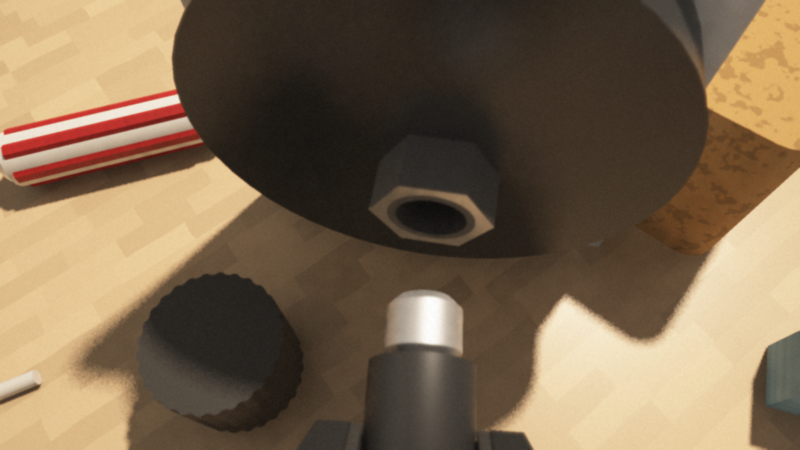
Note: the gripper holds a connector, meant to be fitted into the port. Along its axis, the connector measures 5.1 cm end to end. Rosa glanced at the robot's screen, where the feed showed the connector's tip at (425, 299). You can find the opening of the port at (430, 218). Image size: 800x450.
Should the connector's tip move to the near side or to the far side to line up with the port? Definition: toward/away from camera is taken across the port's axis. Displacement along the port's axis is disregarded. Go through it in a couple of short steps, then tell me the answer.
Leading end at (425, 299), port at (430, 218)
Gap along the axis ≈ 19.9 mm
Pushed straight in, it lands at (438, 217)
Its miss has a component of 2.0 px to the near side
Scale that way ≈ 2.02 px/mm
Offset = 2.0 / 2.02 = 1.0 mm
Answer: far side
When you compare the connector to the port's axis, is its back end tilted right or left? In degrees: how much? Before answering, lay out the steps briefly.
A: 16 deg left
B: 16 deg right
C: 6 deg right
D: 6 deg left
Leading end at (425, 299)
20 mm back along its center line: (420, 395)
If it were straight, that would be at (409, 394)
The difference has a component of 11.3 px right
At about 5.08 px/mm, that's 11.3 / 5.08 = 2.2 mm
Its back end leans asin(2.2 / 20) = 6° that way, so its leading end points left
Answer: C
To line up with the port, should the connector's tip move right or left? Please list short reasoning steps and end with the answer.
Leading end at (425, 299), port at (430, 218)
Gap along the axis ≈ 19.9 mm
Pushed straight in, it lands at (438, 217)
Its miss has a component of 7.3 px right
Scale that way ≈ 4.37 px/mm
Offset = 7.3 / 4.37 = 1.7 mm
Answer: left
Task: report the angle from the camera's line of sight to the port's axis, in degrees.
63 deg
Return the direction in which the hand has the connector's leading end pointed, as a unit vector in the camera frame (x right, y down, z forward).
[0.06, -0.89, 0.45]
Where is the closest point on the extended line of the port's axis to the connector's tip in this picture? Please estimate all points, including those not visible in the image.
(417, 299)
